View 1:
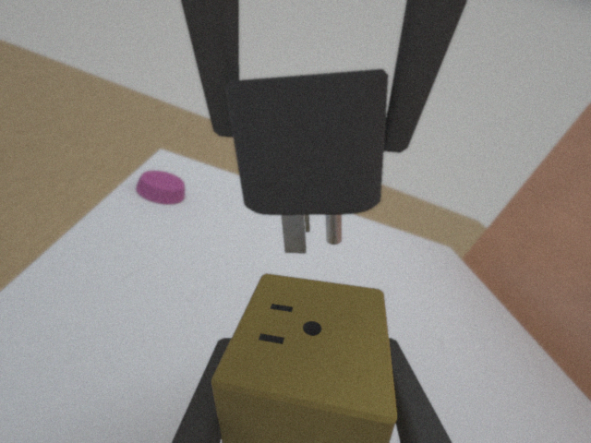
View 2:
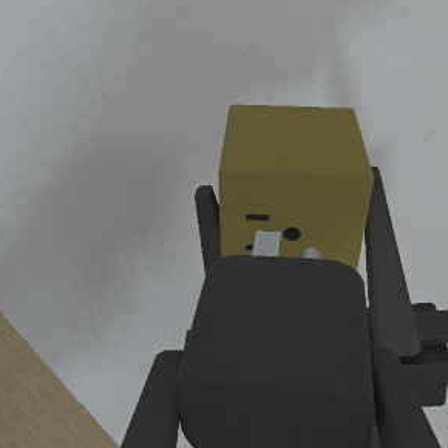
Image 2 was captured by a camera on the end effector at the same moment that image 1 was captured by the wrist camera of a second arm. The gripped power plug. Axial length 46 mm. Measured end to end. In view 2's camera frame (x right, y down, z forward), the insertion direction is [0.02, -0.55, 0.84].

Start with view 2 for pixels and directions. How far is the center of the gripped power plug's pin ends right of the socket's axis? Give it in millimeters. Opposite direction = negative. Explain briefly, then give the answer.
Tip at (289, 251), socket at (273, 233)
Gap along the axis ≈ 22.0 mm
Pushed straight in, it lands at (287, 199)
Its miss has a component of 14.5 px right
Scale that way ≈ 3.26 px/mm
Offset = 14.5 / 3.26 = 4.4 mm
Answer: 4.4

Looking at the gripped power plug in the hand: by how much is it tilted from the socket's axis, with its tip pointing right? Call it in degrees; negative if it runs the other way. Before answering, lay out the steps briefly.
Tip at (289, 251)
30 mm back along its center line: (279, 351)
If it were straight, that would be at (292, 352)
The difference has a component of 13.0 px left
At about 4.72 px/mm, that's 13.0 / 4.72 = 2.8 mm
Its tail end leans asin(2.8 / 30) = 5° that way, so its tip points right
Answer: 5

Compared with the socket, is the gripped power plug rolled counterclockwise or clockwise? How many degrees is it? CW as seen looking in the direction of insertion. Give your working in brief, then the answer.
Across its tip, its midline runs from (258, 250) to (320, 253)
Matched to the socket, that would run from (258, 248) to (320, 254)
So it's rolled about 4° counterclockwise
Answer: 4° counterclockwise

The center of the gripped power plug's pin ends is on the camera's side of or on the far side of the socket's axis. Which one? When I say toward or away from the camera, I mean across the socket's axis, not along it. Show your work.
View 2: tip at (289, 251), socket at (273, 233)
View 1: tip at (314, 241), socket at (293, 325)
Let g be the gap along the axis, d the offset away from view 2's camera, and s the offset to the right in view 2
s ≈ 4.4 mm
In view 2 it looks 4.7 mm out along the axis: 0.67 g + 0.74 d - 0.02 s = 4.7
In view 1 it looks 24.4 mm out along the axis: 0.69 g - 0.72 d - 0.09 s = 24.4
Solving: g = 22.0 mm, d = -13.4 mm
Answer: Camera's side

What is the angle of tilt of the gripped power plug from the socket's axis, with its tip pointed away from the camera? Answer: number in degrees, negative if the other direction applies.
0

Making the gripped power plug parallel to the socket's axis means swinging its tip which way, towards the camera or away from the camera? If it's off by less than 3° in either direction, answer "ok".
ok

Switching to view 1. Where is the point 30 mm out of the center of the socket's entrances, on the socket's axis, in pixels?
(295, 240)

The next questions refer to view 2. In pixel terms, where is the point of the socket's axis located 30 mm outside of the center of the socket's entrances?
(273, 310)

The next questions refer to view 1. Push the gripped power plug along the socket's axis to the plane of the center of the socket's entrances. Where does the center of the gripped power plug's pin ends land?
(311, 296)
